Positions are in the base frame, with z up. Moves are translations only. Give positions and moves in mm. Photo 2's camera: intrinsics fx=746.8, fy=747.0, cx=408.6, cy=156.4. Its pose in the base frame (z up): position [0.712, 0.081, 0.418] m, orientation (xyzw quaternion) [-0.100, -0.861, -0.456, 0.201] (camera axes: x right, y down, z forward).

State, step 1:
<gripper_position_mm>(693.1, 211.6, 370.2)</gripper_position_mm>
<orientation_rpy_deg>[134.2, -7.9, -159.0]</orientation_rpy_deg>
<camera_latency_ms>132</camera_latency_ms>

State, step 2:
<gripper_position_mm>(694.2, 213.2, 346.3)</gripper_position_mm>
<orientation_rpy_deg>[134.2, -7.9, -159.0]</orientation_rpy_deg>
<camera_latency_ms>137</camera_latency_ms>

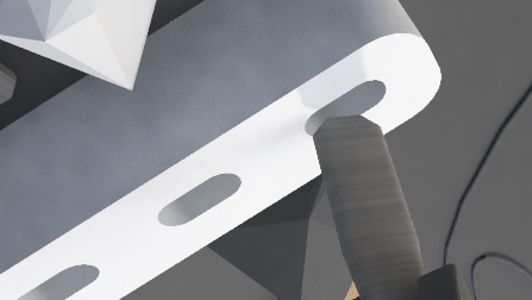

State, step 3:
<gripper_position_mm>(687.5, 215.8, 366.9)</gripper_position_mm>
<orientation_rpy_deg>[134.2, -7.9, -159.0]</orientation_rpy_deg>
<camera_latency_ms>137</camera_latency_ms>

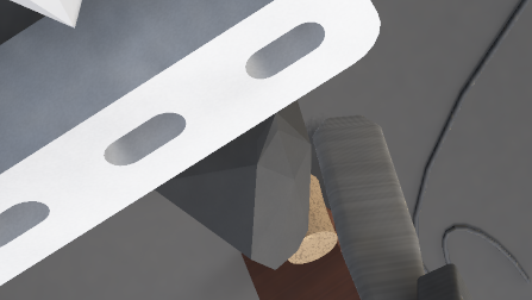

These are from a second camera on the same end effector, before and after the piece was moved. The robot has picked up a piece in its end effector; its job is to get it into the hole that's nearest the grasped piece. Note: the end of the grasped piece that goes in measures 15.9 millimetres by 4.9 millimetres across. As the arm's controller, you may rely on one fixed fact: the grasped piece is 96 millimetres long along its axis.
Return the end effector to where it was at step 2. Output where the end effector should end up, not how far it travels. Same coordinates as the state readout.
(694.2, 213.2, 346.3)
